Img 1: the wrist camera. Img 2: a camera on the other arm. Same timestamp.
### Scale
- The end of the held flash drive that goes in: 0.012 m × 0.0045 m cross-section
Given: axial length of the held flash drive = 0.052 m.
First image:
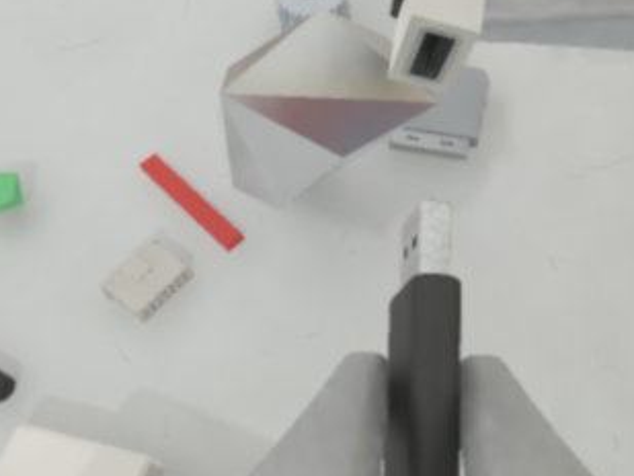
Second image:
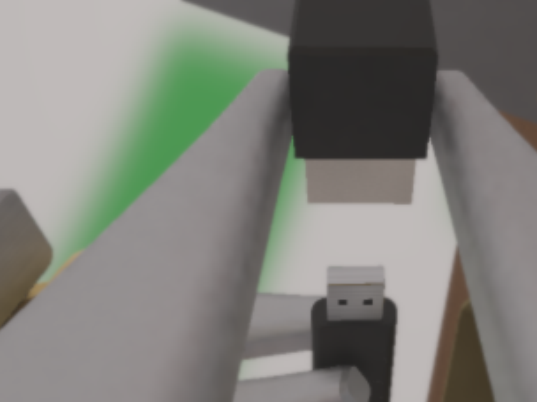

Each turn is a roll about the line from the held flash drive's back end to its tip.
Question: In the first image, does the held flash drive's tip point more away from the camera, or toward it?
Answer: Away
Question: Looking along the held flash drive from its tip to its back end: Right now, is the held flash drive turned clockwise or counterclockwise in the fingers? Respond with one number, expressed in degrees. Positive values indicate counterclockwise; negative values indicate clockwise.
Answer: 15
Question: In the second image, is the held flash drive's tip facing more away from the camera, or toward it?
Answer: Toward
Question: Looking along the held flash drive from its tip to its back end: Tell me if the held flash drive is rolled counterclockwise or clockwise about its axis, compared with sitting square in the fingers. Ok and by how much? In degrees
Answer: Counterclockwise, 15 degrees
